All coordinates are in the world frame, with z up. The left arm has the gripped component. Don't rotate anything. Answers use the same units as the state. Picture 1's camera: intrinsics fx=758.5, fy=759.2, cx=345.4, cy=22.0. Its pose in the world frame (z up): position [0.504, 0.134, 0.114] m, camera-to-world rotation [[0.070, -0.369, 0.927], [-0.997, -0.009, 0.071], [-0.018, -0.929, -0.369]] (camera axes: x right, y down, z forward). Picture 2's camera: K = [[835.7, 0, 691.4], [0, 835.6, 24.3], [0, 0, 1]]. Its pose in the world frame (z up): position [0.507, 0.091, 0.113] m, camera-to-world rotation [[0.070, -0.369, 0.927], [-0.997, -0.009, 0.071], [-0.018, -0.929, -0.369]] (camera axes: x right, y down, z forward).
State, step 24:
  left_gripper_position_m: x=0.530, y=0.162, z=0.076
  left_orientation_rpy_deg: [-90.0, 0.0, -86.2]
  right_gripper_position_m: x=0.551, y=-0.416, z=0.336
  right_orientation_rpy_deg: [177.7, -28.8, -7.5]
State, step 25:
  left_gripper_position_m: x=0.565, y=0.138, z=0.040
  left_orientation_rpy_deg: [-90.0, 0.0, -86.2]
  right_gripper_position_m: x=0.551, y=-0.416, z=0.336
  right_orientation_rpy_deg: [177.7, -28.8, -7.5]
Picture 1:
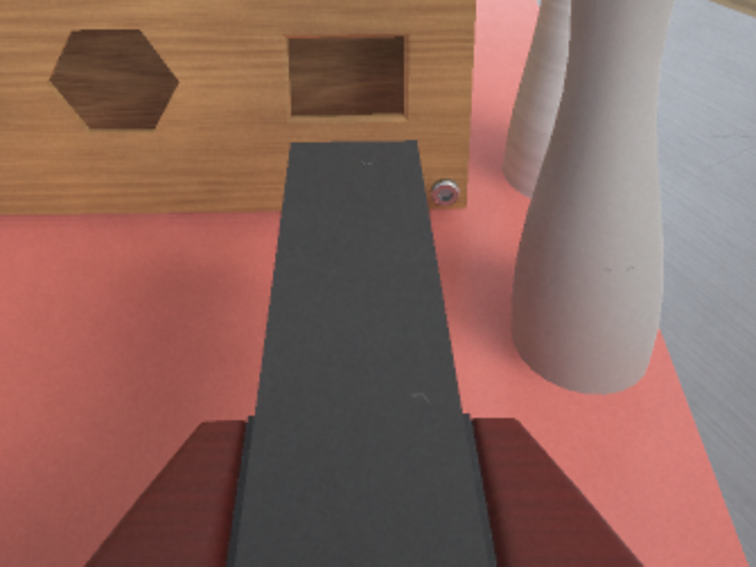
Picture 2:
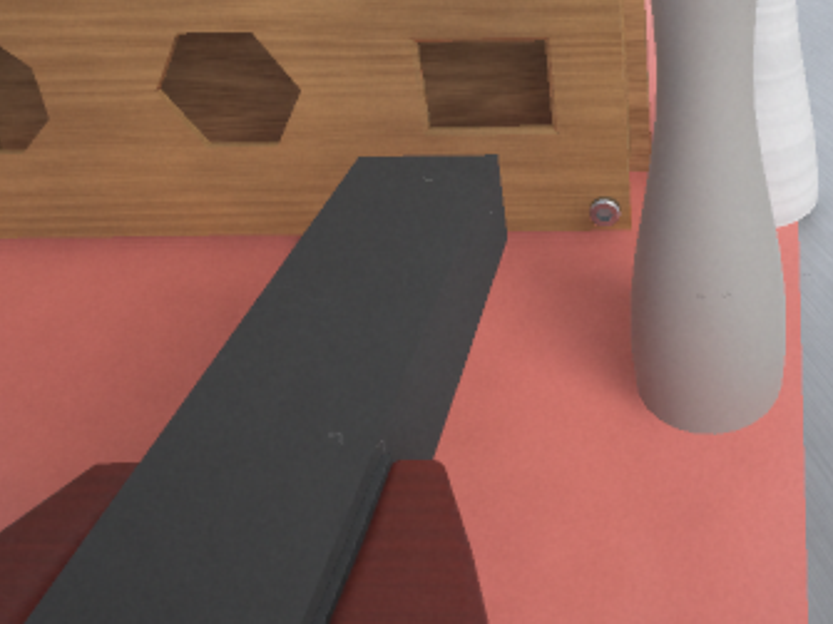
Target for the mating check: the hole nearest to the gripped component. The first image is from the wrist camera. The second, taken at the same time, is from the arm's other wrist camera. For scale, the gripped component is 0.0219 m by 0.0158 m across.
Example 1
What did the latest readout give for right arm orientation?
[177.7, -28.8, -7.5]

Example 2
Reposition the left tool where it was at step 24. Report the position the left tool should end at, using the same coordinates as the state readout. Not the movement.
x=0.530, y=0.162, z=0.076

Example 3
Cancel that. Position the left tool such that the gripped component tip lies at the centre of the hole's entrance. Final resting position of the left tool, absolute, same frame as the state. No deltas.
x=0.605, y=0.142, z=0.040
